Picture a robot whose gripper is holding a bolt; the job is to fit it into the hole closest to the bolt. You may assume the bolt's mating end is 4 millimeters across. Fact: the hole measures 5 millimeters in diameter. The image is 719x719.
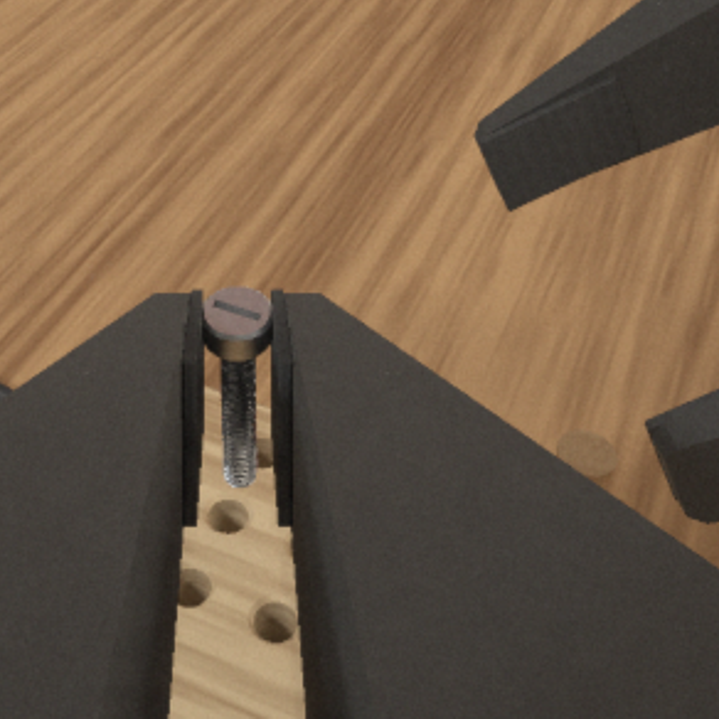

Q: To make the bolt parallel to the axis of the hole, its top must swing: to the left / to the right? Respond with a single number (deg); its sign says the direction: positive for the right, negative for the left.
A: 1

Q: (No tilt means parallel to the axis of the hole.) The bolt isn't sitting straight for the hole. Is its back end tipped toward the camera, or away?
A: Toward

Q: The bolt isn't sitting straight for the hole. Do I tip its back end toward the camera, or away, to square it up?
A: Away

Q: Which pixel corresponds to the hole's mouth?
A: (228, 513)

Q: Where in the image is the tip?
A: (240, 475)

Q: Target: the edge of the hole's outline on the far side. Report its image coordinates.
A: (228, 496)

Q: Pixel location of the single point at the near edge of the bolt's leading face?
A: (240, 489)

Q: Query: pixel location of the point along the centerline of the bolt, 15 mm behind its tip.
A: (238, 392)

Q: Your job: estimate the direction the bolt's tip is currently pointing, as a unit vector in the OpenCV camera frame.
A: [0.01, 0.79, 0.61]

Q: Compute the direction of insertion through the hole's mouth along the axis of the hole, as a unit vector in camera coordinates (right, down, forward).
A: [0.00, 0.83, 0.56]

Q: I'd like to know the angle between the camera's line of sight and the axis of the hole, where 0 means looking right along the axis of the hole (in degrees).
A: 37

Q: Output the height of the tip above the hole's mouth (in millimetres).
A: 7.5

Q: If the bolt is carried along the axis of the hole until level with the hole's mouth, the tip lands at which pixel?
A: (240, 515)
